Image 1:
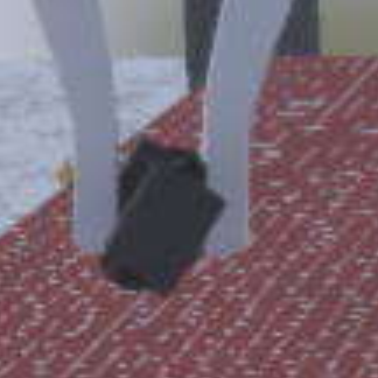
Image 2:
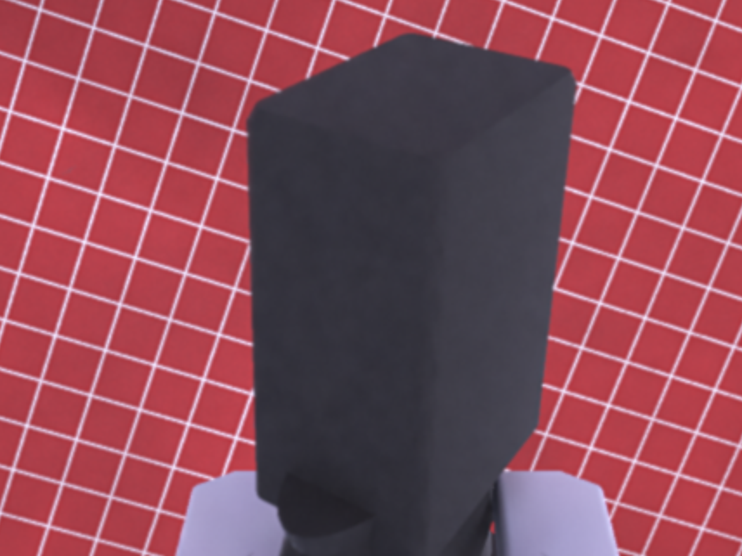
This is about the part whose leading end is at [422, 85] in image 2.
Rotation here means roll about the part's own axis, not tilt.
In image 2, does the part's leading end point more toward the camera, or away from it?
toward
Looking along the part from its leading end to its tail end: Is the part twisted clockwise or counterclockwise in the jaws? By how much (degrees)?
clockwise, 32 degrees
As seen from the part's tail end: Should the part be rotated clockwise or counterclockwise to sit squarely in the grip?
clockwise
